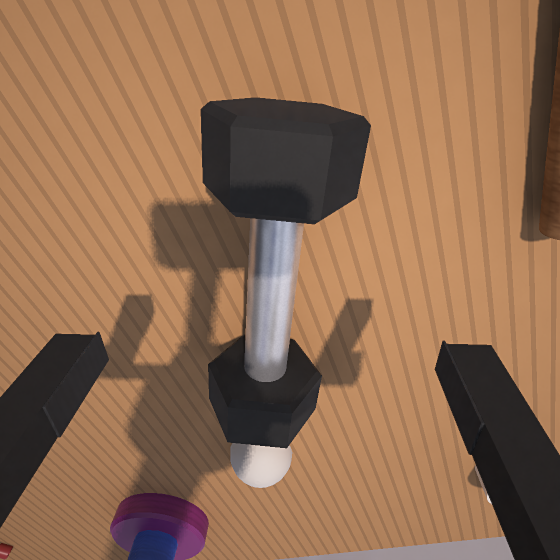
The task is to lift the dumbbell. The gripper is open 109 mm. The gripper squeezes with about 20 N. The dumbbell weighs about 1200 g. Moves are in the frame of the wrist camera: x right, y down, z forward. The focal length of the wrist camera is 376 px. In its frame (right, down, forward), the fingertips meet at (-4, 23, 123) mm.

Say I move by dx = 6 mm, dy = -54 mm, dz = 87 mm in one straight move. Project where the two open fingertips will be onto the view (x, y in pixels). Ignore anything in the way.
(186, 223) and (382, 225)

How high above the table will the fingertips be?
-10 mm

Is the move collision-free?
No.

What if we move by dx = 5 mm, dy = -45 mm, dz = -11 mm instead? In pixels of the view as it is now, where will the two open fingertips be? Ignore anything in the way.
(103, 203) and (471, 205)

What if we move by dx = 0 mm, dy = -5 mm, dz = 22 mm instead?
(131, 322) and (413, 329)

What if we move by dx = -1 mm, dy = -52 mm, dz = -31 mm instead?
(43, 161) and (488, 160)

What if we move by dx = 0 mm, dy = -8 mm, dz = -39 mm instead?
(24, 339) and (516, 352)
